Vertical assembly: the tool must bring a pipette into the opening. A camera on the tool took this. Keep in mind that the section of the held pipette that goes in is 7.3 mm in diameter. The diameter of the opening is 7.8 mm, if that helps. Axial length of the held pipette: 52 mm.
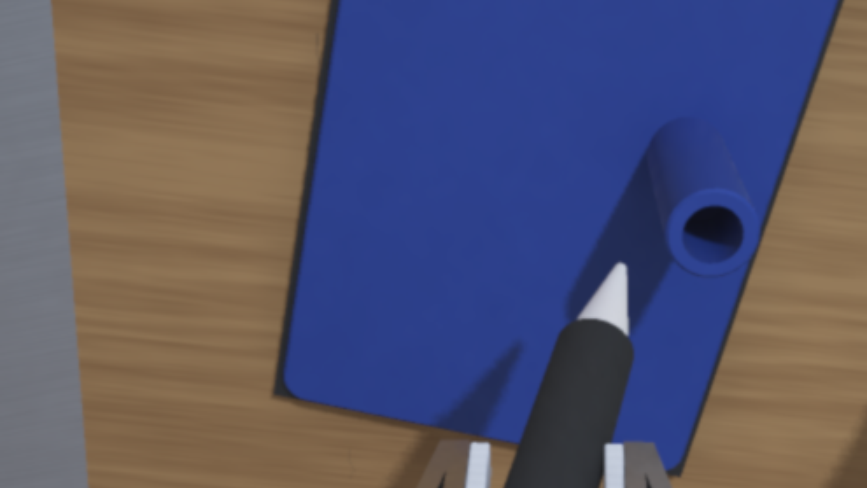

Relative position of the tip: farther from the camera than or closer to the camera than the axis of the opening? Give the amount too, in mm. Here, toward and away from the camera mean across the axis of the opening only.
farther, 0.2 mm
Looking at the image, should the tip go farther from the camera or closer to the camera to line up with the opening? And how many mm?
closer, 0.2 mm
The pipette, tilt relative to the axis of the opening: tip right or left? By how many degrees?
right, 14°
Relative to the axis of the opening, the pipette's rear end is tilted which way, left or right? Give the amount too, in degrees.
left, 14°
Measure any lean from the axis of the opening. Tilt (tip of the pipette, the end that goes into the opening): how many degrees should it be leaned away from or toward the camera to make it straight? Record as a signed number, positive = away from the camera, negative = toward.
8°
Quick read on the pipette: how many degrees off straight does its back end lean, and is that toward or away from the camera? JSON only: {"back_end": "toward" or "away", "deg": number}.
{"back_end": "away", "deg": 8}
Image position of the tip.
(620, 268)
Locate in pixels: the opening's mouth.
(712, 234)
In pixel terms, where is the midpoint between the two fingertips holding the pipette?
(547, 456)
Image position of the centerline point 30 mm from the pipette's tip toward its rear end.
(572, 423)
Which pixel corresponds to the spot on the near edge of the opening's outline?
(707, 206)
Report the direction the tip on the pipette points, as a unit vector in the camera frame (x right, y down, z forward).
[0.19, -0.61, 0.77]
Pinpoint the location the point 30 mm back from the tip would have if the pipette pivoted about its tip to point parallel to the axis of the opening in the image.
(634, 381)
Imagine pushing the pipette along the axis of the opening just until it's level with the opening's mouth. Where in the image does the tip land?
(619, 257)
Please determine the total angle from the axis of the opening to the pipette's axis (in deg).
16°
